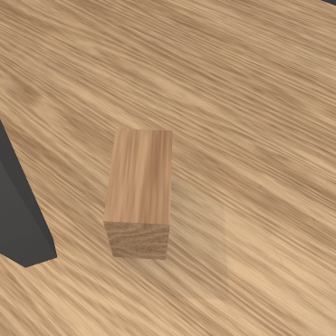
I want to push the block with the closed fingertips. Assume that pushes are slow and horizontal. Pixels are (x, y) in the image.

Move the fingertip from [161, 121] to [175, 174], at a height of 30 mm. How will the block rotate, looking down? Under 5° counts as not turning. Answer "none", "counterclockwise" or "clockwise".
clockwise

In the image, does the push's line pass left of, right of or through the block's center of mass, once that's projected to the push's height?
Right of it

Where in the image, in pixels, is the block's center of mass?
[141, 196]

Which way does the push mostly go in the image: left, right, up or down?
down
